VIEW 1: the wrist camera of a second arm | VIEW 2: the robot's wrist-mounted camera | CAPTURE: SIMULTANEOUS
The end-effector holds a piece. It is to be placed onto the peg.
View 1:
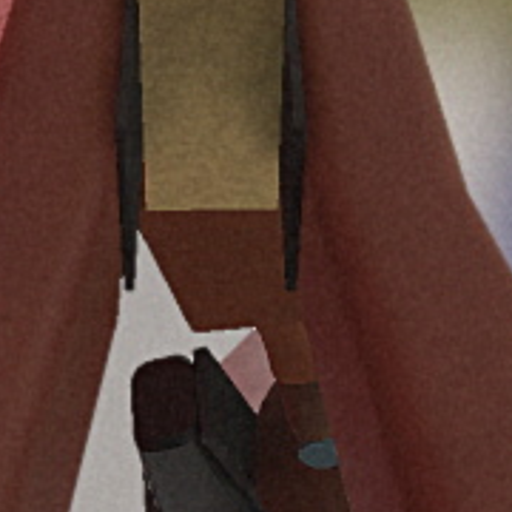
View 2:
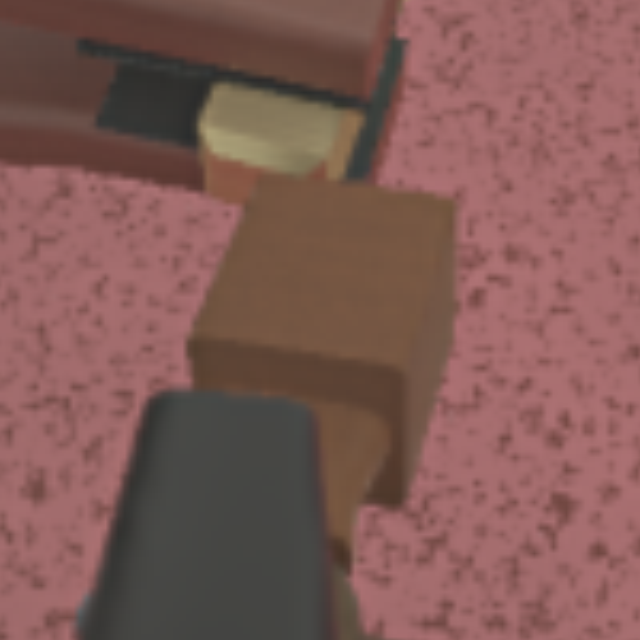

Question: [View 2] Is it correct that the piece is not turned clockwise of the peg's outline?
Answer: Yes
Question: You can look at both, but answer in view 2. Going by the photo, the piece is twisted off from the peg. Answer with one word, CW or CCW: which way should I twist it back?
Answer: CW
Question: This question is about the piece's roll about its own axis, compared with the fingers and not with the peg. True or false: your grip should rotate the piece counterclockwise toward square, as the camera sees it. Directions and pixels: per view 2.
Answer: False
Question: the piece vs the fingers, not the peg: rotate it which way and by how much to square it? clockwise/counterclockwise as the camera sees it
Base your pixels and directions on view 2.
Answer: clockwise, 9°
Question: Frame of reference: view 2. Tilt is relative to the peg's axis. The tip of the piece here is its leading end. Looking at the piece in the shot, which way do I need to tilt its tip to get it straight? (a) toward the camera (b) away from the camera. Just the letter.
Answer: a
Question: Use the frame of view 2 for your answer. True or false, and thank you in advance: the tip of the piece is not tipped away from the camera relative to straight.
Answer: False
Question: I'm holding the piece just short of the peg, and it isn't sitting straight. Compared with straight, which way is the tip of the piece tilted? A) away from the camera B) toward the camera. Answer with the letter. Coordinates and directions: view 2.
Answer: A
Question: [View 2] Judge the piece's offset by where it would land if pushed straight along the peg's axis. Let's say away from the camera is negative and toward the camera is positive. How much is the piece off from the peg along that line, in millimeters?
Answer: +2.0 mm
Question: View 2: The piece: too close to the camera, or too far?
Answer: Too close
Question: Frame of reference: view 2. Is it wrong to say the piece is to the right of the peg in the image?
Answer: No
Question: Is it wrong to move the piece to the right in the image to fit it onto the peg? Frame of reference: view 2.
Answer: Yes
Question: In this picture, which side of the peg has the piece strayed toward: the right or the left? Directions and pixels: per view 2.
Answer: It has strayed toward the right.
